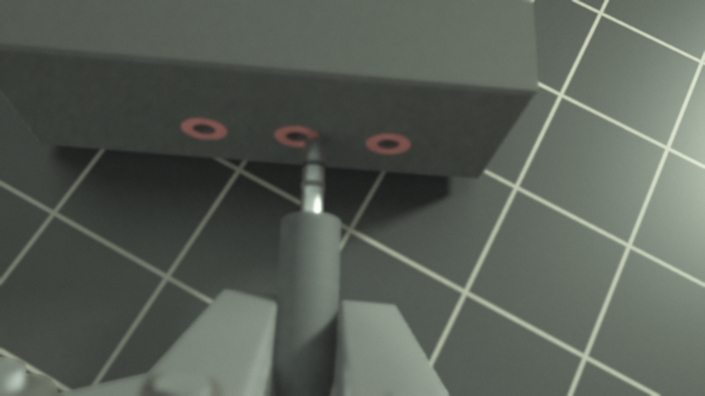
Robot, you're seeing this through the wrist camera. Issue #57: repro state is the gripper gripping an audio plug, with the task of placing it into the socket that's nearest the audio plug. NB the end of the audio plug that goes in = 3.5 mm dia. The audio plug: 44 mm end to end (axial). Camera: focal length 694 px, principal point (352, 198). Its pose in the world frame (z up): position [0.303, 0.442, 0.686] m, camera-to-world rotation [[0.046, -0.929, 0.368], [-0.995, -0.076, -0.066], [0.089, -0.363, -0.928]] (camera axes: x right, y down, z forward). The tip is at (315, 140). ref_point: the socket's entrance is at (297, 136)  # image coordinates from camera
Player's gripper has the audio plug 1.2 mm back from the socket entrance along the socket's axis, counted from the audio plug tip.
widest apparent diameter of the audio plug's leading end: 15 px
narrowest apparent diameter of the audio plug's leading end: 7 px
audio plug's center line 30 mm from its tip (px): (306, 325)
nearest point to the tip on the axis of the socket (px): (296, 143)
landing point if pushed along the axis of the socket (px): (315, 133)
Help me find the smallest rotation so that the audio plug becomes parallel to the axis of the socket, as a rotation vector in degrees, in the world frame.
[0, -1, -1]
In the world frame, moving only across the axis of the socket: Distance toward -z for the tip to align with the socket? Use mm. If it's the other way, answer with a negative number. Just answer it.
+1.6
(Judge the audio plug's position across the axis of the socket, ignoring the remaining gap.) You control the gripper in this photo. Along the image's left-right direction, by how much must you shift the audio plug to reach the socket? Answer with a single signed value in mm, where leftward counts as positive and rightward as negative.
+3.0 mm
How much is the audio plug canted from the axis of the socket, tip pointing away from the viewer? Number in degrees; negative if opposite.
+1
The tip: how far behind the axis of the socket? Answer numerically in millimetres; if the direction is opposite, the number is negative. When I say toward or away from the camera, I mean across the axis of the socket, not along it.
-1.6
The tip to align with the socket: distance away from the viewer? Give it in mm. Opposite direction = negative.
+1.6
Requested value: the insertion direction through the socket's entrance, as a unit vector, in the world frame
[1.00, 0.00, 0.00]
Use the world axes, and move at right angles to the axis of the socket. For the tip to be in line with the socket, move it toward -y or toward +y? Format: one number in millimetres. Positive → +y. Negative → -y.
+3.0
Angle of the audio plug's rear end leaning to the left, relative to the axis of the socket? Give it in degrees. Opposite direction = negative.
-1
